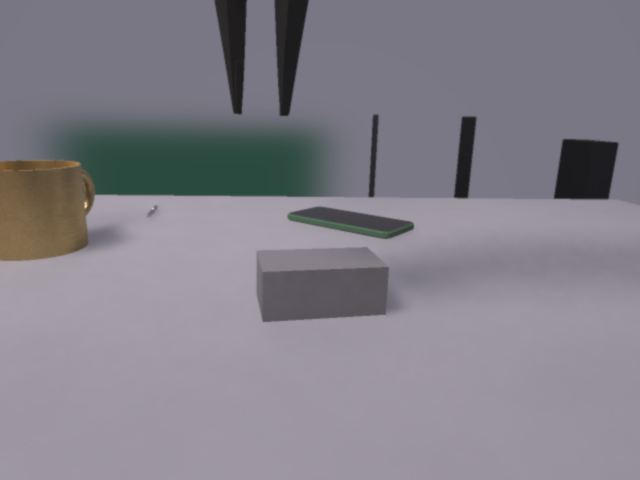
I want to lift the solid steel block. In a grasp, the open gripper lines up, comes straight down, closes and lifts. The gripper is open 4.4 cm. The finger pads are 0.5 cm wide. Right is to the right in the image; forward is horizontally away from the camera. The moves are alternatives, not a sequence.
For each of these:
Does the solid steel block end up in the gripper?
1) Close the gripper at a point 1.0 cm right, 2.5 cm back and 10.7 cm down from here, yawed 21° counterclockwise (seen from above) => No
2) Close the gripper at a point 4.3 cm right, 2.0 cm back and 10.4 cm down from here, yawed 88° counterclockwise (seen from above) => No
